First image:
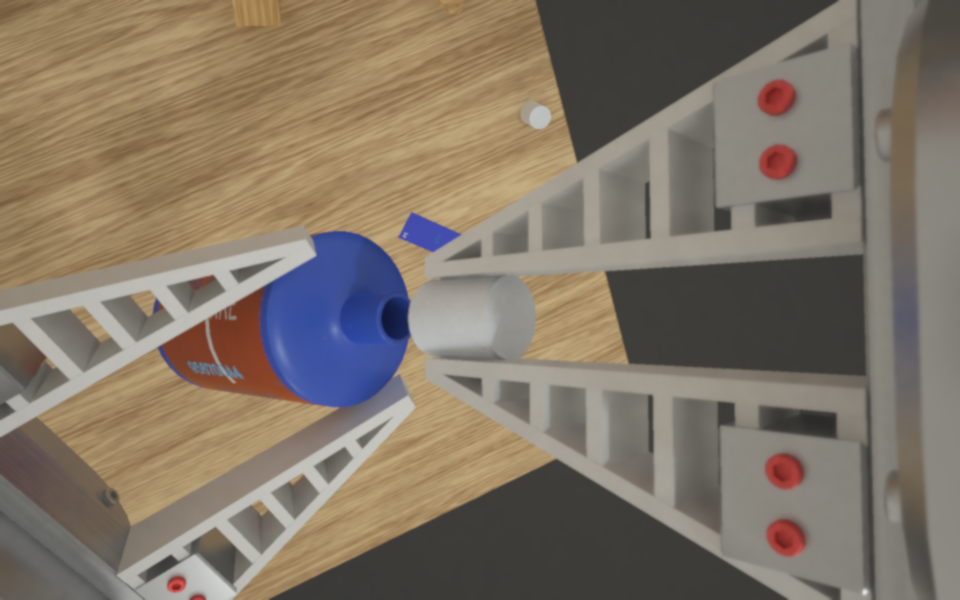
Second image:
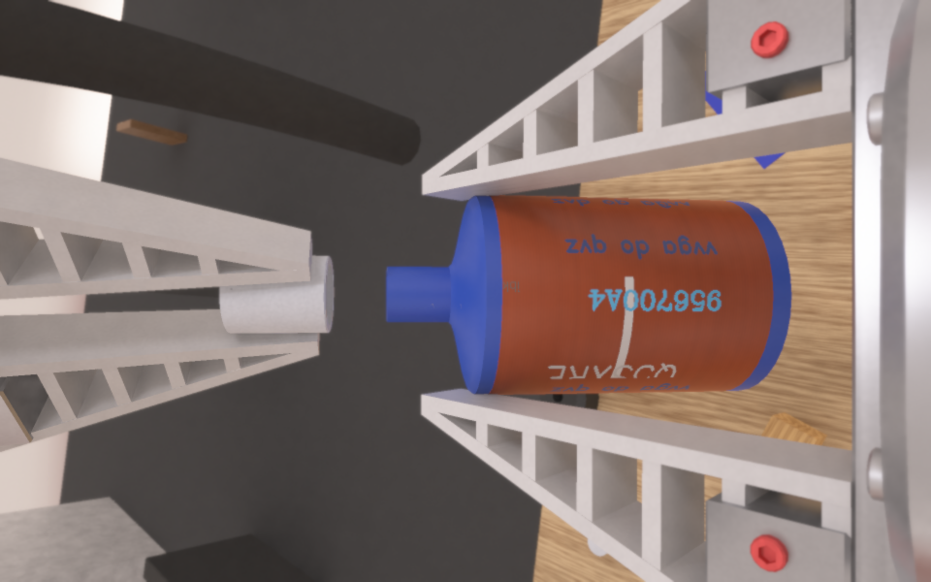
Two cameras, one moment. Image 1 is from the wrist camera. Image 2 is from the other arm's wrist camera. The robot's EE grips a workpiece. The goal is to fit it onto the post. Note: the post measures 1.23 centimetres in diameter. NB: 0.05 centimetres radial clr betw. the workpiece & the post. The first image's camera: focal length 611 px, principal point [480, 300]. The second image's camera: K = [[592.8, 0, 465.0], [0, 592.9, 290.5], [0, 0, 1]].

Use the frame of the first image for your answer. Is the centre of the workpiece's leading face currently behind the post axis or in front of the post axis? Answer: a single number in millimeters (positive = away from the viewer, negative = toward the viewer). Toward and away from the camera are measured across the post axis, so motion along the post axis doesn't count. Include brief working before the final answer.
The first image: leading end at [435, 317], post at [397, 318]
The second image: leading end at [329, 294], post at [386, 294]
Let g be the gap along the axis, d the offset away from the first image's camera, and s the offset downward in the first image
s ≈ 0.0 mm
In the first image it looks 8.3 mm out along the axis: 0.67 g + 0.74 d = 8.3
In the second image it looks 12.4 mm out along the axis: 1.0 g - 0.01 d + 0.01 s = 12.4
Solving: g = 12.4 mm, d = 0.0 mm
Answer: 0.0
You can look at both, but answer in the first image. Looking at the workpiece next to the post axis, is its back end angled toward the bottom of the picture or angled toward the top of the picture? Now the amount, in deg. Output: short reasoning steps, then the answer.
Leading end at [435, 317]
20 mm back along its center line: [508, 317]
If it were straight, that would be at [507, 317]
The difference has a component of 0.0 px toward the top of the picture
At about 5.04 px/mm, that's 0.0 / 5.04 = 0.0 mm
Its back end leans asin(0.0 / 20) = 0° that way
Answer: 0 deg
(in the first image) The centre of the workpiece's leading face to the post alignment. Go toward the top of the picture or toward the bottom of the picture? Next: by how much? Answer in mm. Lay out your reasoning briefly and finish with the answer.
Leading end at [435, 317], post at [397, 318]
Gap along the axis ≈ 12.4 mm
Pushed straight on, it lands at [397, 318]
Its miss has a component of 0.2 px toward the top of the picture
Scale that way ≈ 4.3 px/mm
Offset = 0.2 / 4.3 = 0.0 mm
Answer: 0.0 mm
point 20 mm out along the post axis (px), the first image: [461, 317]
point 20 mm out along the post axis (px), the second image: [294, 293]
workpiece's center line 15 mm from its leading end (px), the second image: [259, 294]
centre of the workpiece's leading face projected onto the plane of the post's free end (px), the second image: [386, 294]
